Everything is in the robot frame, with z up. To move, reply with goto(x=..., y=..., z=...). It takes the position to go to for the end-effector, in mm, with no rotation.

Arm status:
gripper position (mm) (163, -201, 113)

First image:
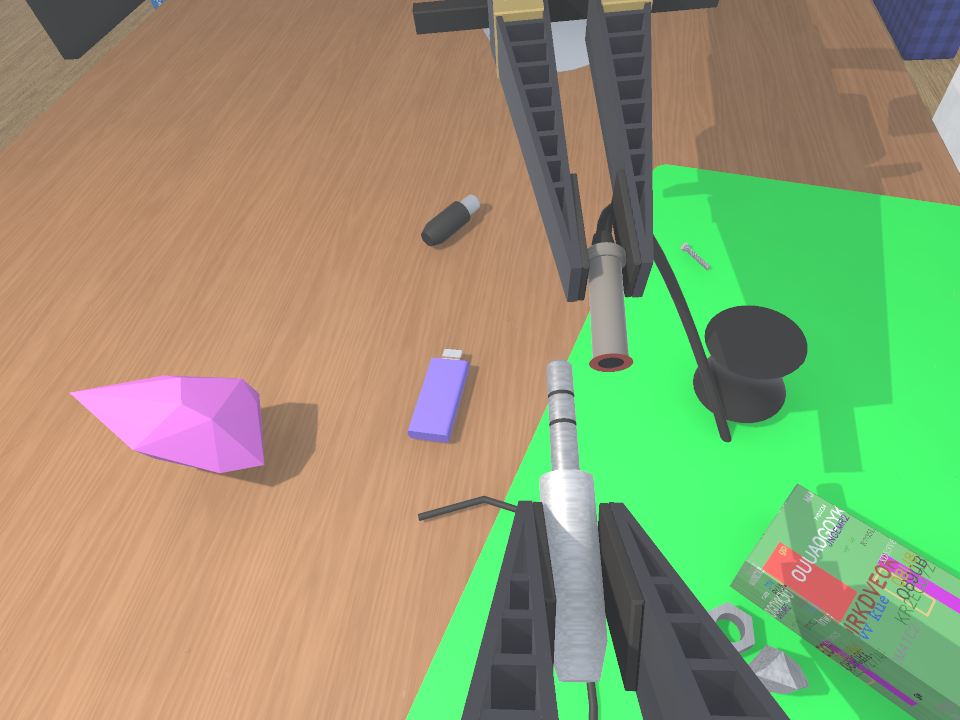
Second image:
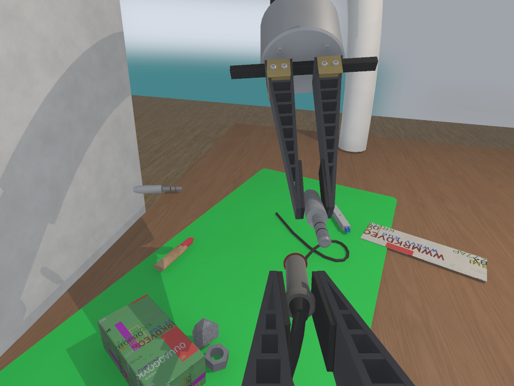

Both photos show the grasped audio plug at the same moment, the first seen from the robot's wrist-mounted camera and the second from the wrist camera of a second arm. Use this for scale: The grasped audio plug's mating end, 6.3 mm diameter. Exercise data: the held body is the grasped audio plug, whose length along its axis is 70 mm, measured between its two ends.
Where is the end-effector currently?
(163, -201, 113)

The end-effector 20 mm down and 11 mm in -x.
goto(x=152, y=-201, z=93)
